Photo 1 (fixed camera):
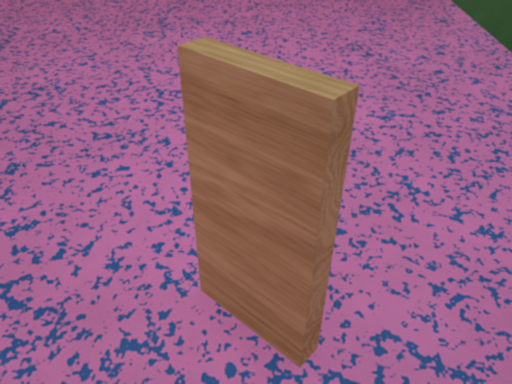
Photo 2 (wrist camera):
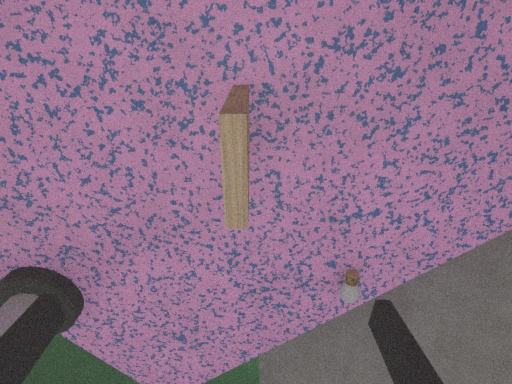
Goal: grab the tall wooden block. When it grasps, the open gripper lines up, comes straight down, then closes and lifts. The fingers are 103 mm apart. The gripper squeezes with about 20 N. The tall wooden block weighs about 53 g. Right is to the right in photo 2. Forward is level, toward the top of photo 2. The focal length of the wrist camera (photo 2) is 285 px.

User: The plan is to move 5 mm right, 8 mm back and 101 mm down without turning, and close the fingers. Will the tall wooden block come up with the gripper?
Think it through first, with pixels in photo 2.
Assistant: Open fingertips: (163, 191) and (319, 195)
Their height above the table: 78 mm
Way in: clear.
The fingers overlap it by 40 mm from their tips.
Width at the pads: 12 mm
Once gripped, the pads press on it head-on.
Weight: about 53 g
Center of mass: (239, 141), 28 mm horizontally from the middle of where it's gripped
The pads can hold that.
Answer: Yes.
